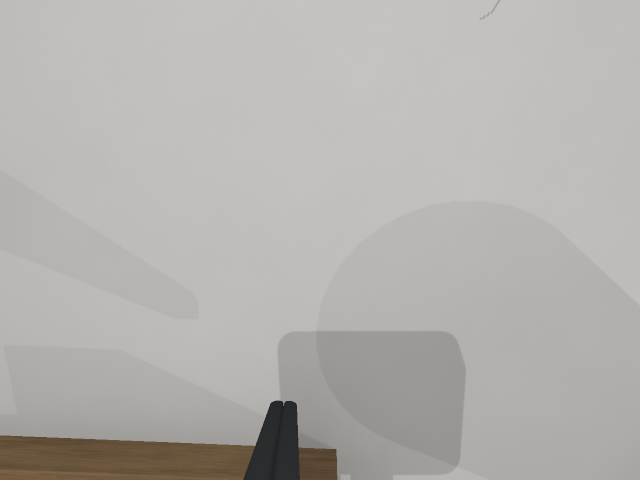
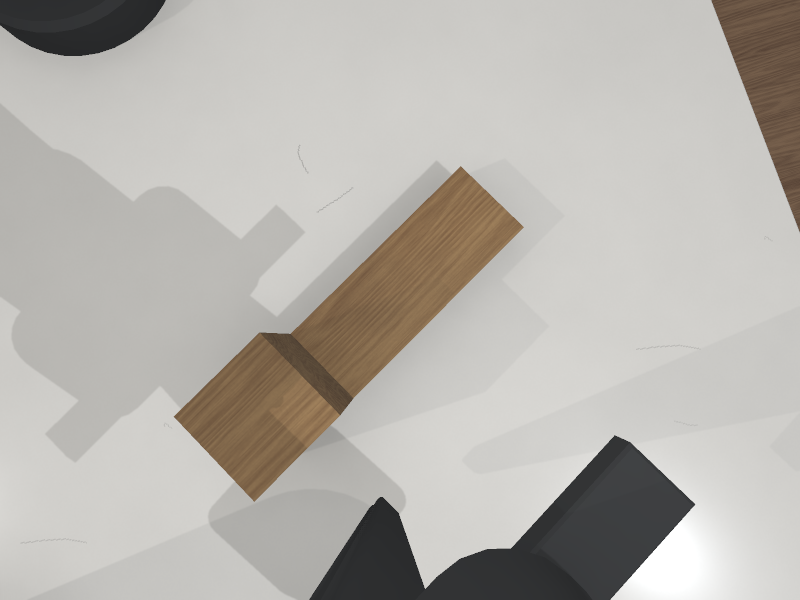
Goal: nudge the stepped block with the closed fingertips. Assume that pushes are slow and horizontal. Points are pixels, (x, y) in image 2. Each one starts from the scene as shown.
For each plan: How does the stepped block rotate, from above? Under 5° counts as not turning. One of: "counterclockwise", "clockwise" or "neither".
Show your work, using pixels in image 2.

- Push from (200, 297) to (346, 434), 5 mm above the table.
Center of mass: (337, 349)
Looking along the push, its line passes 25 mm right of the center of mass.
Pushing on the right turns it counterclockwise.
Answer: counterclockwise

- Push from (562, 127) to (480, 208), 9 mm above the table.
Center of mass: (337, 349)
The line of the push goes through the center of mass.
That leaves almost no lever to turn it.
Answer: neither

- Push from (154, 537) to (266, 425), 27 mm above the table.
Center of mass: (337, 349)
Looking along the push, its line passes 2 mm right of the center of mass.
That leaves almost no lever to turn it.
Answer: neither

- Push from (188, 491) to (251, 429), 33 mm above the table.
Center of mass: (337, 349)
The line of the push goes through the center of mass.
That leaves almost no lever to turn it.
Answer: neither

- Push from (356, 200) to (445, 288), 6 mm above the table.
Center of mass: (337, 349)
Looking along the push, its line passes 49 mm left of the center of mass.
Pushing on the left turns it clockwise.
Answer: clockwise
